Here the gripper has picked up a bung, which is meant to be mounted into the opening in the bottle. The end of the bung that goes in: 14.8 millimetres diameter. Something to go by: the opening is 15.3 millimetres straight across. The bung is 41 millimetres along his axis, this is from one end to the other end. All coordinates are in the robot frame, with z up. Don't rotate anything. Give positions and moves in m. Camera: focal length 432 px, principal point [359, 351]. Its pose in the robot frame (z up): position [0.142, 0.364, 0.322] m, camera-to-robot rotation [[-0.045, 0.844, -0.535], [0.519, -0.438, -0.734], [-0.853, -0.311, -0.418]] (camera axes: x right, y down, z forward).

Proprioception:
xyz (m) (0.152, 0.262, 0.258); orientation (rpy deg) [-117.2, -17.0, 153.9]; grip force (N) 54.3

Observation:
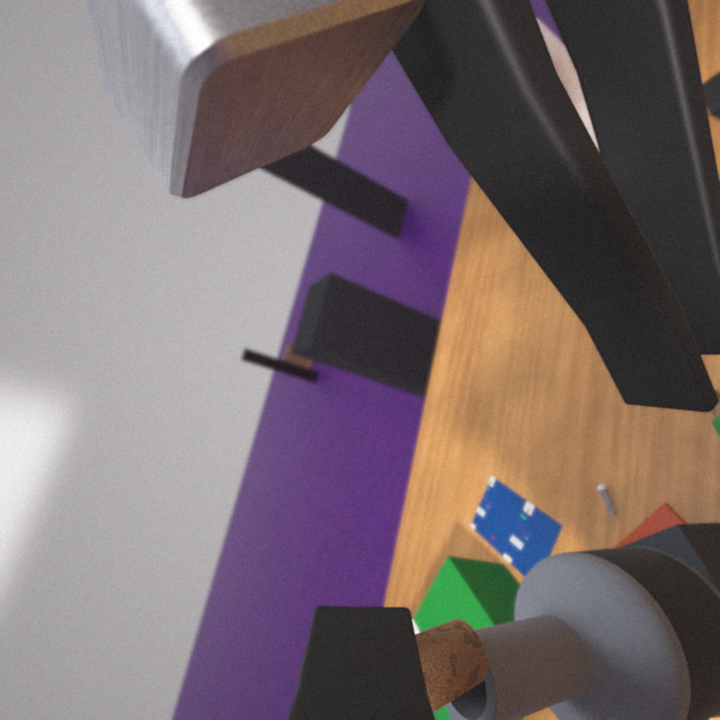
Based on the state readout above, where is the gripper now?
(0.152, 0.262, 0.258)
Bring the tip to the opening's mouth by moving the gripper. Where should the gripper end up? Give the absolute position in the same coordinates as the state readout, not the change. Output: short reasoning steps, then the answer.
Now at (0.152, 0.262, 0.258)
Move by (0.007, -0.009, -0.006)
x: 0.152 + 0.007 = 0.159
y: 0.262 - 0.009 = 0.253
z: 0.258 - 0.006 = 0.252
So: (0.159, 0.253, 0.252)
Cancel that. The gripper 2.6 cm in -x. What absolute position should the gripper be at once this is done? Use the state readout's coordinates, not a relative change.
(0.126, 0.262, 0.258)
